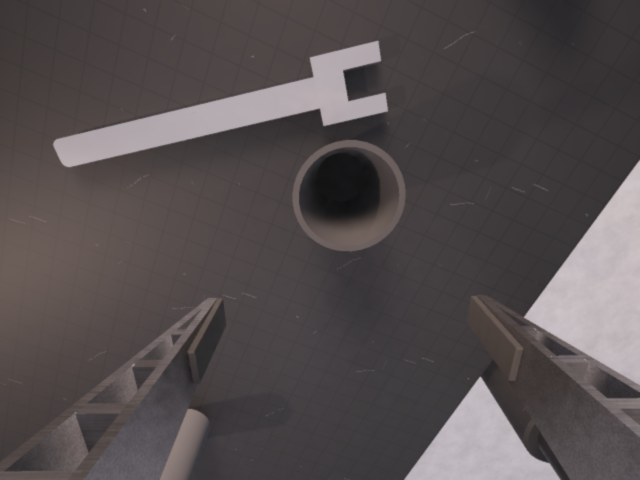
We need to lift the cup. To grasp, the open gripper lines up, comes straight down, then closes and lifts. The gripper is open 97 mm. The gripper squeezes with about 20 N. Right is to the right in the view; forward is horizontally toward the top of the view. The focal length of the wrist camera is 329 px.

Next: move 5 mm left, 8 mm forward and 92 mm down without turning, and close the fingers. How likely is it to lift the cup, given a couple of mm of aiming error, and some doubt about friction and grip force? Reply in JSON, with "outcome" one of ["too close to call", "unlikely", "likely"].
{"outcome": "too close to call"}
